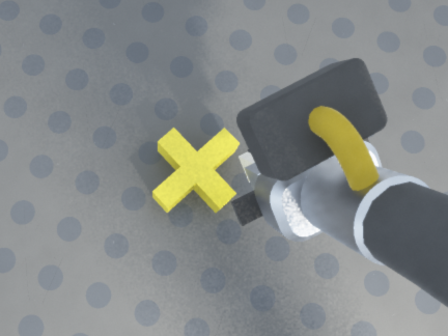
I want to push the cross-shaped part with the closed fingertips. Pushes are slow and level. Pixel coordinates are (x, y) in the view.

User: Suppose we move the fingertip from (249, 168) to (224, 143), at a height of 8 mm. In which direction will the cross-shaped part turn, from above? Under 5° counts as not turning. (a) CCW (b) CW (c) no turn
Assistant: a
